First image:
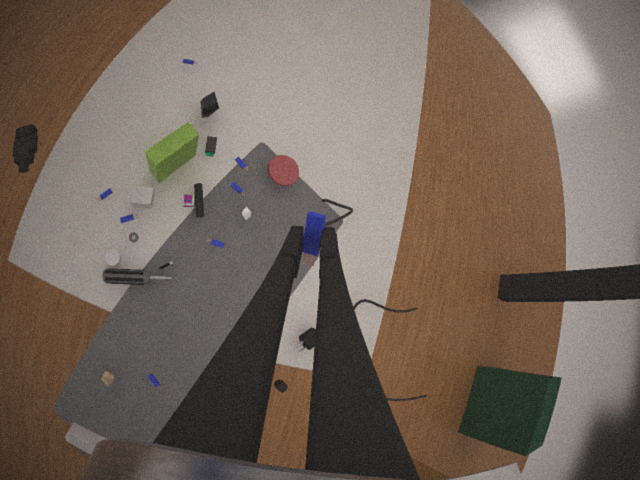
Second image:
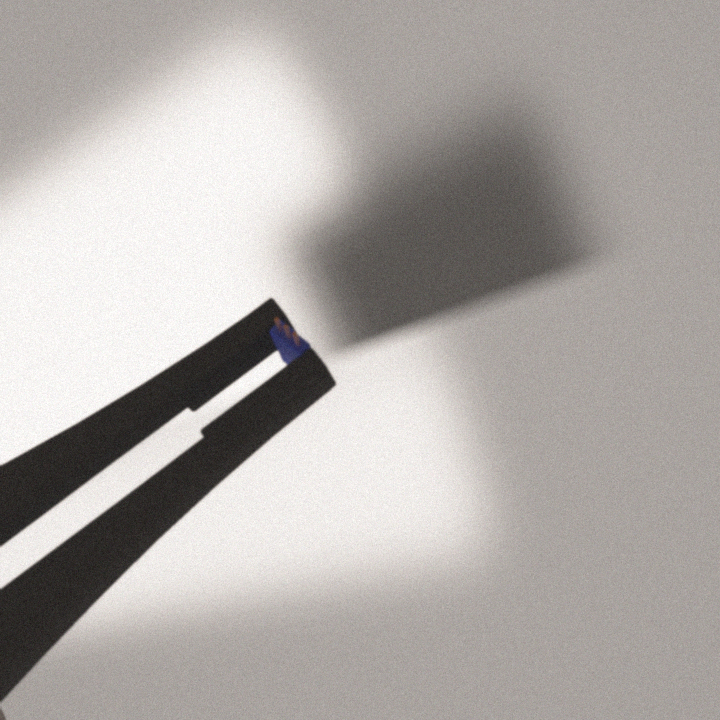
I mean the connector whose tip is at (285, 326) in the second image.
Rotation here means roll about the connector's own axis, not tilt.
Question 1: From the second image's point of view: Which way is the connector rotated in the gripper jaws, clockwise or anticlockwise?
Anticlockwise
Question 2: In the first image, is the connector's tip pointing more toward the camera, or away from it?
Away
